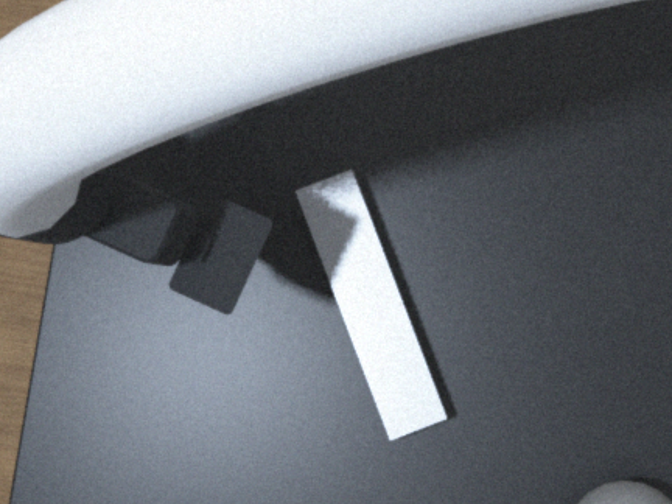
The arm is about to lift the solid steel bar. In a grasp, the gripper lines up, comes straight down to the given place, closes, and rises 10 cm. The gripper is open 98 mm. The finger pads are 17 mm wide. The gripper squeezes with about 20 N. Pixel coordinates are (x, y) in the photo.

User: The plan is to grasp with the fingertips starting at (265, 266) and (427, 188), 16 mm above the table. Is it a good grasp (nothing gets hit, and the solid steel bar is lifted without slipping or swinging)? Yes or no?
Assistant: No
